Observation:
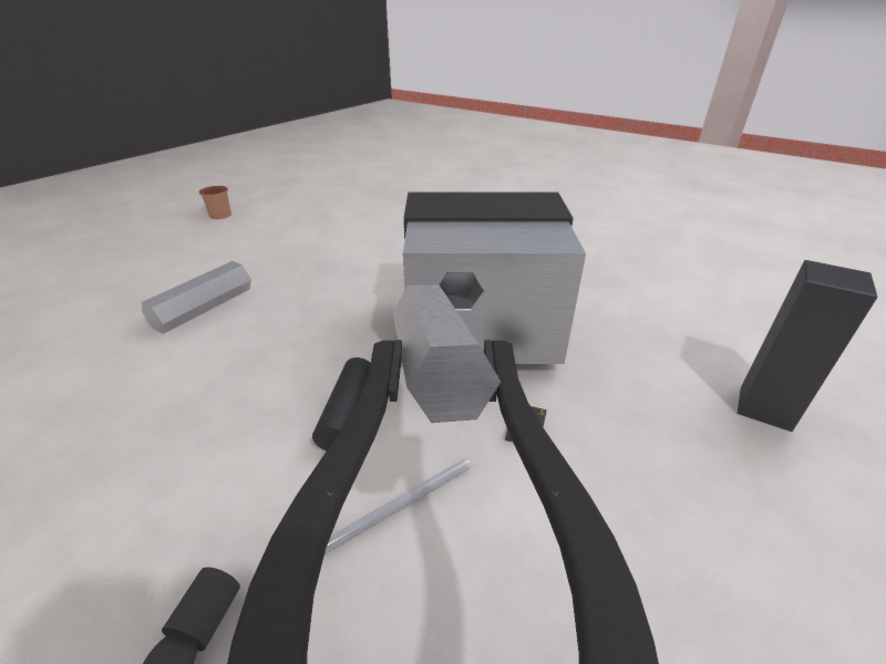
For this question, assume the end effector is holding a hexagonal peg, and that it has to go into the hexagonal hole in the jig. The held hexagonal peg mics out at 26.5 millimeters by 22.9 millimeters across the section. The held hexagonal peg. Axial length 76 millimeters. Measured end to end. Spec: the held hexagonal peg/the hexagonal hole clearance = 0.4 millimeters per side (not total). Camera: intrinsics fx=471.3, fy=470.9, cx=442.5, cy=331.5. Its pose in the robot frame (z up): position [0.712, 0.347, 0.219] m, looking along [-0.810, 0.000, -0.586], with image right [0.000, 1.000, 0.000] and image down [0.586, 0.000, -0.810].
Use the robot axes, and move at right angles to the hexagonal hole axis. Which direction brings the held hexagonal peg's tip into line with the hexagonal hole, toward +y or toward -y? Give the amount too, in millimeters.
17.6 mm +y
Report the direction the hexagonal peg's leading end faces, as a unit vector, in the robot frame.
[-0.94, -0.15, -0.30]
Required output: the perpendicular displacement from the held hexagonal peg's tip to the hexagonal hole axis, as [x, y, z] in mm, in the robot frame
[0.0, 17.6, -27.5]
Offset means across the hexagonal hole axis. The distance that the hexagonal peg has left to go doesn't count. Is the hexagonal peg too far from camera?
No
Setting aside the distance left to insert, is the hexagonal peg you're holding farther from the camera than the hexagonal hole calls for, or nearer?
Nearer
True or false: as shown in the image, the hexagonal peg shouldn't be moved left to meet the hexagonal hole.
True
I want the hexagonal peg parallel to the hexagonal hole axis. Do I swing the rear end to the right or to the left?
left
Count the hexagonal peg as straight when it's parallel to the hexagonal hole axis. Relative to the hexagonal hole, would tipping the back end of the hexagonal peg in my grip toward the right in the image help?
No
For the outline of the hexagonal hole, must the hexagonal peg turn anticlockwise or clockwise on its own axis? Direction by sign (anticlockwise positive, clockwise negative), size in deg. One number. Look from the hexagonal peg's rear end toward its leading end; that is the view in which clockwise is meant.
1
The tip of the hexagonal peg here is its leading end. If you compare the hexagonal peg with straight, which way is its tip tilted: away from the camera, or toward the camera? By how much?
Away from the camera, 18 degrees
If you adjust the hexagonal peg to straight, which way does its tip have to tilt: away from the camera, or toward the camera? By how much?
Toward the camera, 18 degrees
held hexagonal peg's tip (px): x=423, y=311
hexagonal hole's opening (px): x=459, y=292
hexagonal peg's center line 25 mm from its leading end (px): x=431, y=328
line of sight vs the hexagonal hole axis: 31°
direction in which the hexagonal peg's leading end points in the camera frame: [-0.15, -0.31, 0.94]
